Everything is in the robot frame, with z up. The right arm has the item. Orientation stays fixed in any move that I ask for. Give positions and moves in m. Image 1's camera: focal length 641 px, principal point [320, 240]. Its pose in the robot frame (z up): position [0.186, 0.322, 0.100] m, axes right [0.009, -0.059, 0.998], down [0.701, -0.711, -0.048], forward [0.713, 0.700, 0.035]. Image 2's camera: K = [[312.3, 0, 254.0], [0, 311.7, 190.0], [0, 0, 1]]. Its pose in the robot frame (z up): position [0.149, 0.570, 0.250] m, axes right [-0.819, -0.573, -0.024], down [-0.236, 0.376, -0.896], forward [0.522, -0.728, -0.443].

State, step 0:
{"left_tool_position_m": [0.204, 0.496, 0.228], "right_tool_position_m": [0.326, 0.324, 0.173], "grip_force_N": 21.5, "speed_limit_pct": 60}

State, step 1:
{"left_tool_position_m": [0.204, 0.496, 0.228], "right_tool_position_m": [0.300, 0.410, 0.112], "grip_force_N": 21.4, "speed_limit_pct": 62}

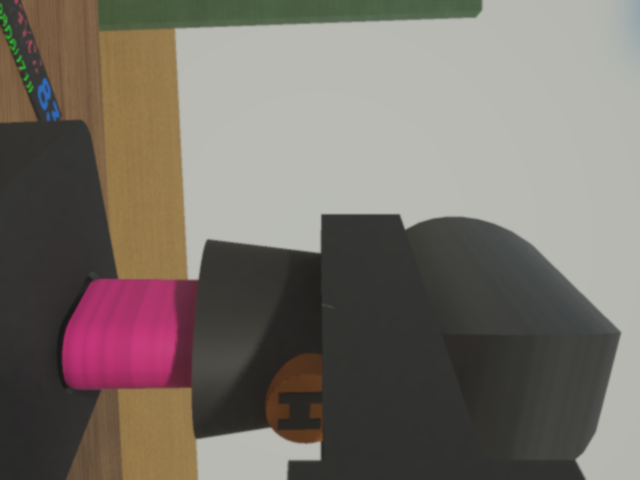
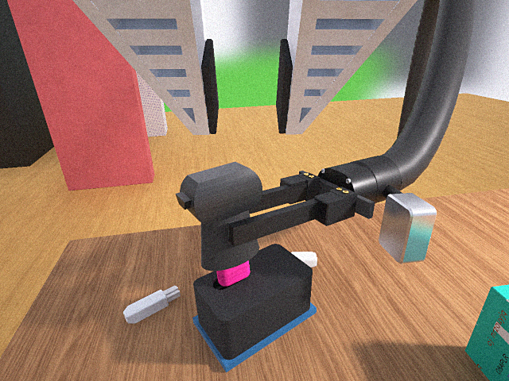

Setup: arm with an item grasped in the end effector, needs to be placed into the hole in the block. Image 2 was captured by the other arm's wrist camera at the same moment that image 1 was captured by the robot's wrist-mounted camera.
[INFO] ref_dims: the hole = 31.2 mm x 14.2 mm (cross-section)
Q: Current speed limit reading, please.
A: 62%

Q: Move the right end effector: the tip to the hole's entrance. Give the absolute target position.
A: [0.304, 0.413, 0.110]

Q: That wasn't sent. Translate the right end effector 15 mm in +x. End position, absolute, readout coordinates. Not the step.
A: [0.315, 0.410, 0.112]
